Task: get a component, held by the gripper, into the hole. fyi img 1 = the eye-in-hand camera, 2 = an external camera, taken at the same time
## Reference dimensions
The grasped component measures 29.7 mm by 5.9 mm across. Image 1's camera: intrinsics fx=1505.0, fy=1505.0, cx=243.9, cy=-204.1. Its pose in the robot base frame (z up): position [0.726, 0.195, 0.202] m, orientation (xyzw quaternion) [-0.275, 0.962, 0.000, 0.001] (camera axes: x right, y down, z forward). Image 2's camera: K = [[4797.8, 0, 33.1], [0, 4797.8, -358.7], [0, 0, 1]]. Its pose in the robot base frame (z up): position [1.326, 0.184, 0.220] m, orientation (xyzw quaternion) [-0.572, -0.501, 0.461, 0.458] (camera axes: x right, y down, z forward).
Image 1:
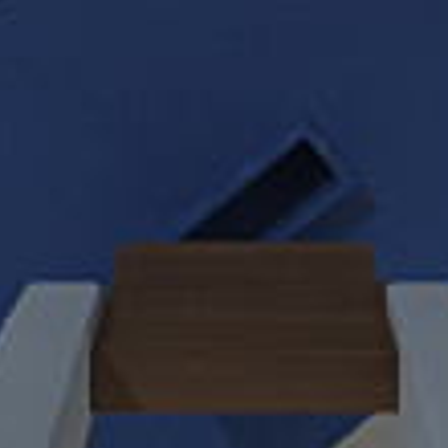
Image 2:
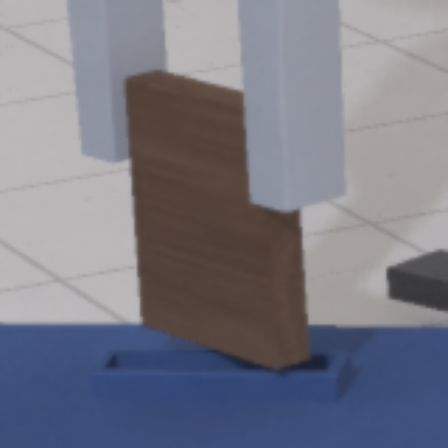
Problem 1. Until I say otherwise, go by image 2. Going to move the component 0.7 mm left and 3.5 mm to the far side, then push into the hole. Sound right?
Not yet. That move goes the wrong way. Turn the component 40° counterclockwise, as seen from its back end. Move the component 0.7 mm left and 3.5 mm to the near side. Then slide it straight in.

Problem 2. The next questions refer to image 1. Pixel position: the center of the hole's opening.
[225, 240]

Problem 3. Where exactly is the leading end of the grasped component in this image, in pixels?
[244, 266]

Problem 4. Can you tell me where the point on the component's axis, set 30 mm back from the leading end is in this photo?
[244, 361]

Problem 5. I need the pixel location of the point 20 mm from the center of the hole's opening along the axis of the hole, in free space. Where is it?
[222, 295]

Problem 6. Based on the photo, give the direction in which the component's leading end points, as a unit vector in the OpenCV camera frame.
[0.00, 0.00, 1.00]

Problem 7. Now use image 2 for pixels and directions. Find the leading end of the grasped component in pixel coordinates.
[224, 343]

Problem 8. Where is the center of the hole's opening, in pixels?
[220, 361]

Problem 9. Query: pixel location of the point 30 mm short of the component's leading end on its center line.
[210, 129]

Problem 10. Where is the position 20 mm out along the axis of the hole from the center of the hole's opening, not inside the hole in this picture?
[210, 219]

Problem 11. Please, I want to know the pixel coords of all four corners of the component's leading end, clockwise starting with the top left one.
[141, 326], [175, 316], [310, 360], [276, 370]

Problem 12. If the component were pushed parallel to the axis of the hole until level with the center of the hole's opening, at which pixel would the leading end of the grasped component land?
[225, 353]

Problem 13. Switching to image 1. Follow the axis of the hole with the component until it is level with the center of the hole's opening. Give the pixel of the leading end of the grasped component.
[244, 263]
